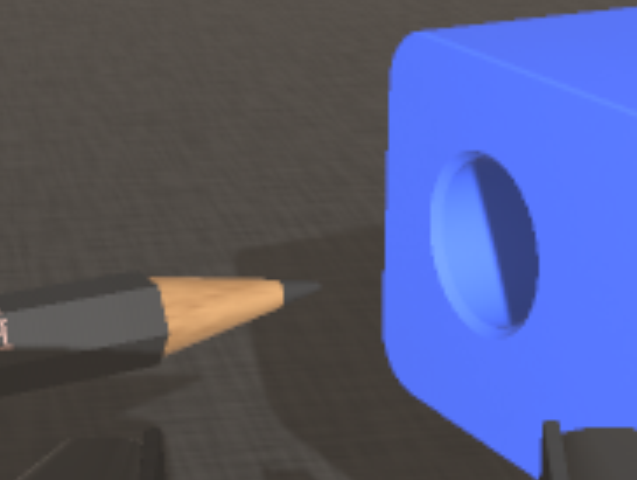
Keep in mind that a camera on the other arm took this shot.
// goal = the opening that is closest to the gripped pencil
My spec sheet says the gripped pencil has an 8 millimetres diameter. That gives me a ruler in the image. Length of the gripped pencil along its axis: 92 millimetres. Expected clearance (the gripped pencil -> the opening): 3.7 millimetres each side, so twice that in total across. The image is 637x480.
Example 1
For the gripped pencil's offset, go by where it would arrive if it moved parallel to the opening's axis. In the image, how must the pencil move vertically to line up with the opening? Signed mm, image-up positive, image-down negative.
+0.9 mm
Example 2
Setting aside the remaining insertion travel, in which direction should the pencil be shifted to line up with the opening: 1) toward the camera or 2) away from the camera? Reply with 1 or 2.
1
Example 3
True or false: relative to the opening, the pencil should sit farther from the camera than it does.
False
